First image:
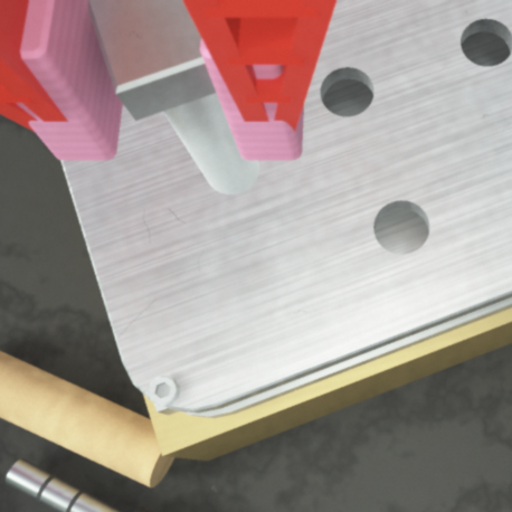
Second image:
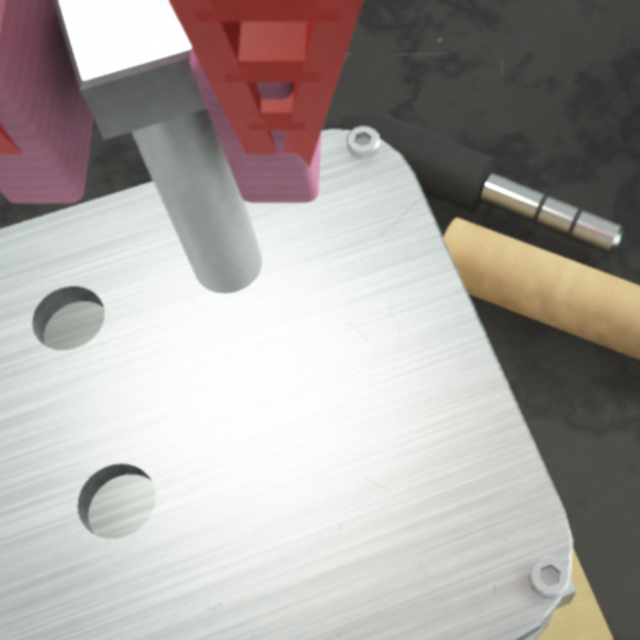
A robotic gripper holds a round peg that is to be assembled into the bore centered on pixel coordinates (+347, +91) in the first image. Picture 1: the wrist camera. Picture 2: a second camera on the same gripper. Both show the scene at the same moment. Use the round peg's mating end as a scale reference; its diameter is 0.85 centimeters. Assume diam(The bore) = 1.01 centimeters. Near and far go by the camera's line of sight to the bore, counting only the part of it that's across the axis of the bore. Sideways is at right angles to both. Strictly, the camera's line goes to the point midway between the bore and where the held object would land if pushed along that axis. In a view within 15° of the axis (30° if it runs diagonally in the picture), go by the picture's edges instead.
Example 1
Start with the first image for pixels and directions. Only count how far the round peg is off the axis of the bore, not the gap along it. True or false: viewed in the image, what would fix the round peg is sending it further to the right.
True

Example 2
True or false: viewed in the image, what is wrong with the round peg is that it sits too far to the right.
False

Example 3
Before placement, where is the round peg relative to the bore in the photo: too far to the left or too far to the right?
It's too far to the left.

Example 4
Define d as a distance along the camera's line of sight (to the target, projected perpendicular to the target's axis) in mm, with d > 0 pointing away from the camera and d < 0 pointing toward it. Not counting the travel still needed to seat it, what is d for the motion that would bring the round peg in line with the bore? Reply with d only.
17

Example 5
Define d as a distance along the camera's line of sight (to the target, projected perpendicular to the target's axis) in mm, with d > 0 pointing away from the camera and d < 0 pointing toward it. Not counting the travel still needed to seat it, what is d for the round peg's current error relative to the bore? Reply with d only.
-17

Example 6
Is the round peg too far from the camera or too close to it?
Too close to the camera, by 17 mm.
